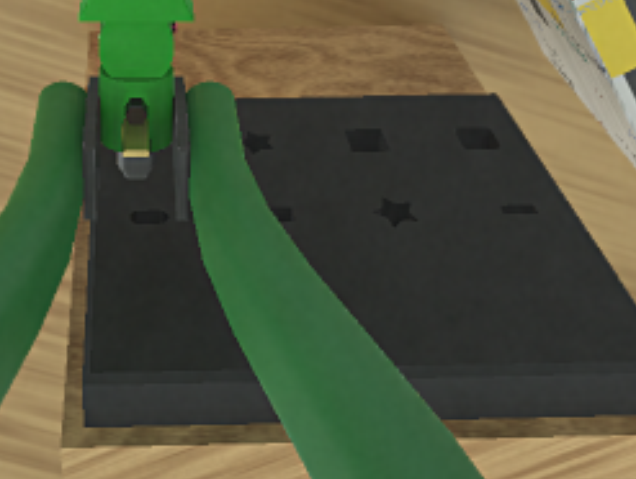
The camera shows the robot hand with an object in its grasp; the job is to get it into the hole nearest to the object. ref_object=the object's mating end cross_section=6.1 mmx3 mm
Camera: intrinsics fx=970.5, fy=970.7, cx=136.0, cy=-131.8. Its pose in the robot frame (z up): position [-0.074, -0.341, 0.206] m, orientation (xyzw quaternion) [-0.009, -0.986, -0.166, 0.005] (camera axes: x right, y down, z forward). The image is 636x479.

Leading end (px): [136, 175]
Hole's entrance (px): [148, 217]
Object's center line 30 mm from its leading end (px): [136, 2]
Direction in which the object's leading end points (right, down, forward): [0.00, 0.95, 0.32]
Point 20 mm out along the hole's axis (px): [147, 109]
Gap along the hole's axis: 8.9 mm
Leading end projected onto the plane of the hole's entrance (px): [137, 221]
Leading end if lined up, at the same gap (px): [148, 170]

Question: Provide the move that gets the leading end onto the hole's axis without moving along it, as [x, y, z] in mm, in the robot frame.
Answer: [-1.9, 0.0, -1.1]

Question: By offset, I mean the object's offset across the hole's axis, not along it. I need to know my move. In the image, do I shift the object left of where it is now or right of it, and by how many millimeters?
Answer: Right of it, 1.9 mm

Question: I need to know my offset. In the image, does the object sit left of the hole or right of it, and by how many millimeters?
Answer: Left of it, 1.9 mm

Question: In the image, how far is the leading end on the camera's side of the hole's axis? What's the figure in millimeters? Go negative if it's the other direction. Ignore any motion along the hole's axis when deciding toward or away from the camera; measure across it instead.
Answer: 1.1

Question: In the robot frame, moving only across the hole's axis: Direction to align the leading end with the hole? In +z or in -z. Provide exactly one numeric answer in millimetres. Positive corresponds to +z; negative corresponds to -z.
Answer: -1.1

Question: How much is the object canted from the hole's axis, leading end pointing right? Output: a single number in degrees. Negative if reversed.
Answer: -1

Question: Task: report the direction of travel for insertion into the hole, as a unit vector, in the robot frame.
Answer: [0.00, 1.00, 0.00]

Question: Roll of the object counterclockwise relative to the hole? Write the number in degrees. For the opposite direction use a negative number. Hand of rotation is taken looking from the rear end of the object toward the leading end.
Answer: -1

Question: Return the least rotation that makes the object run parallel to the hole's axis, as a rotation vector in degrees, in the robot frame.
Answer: [-1, 0, 1]
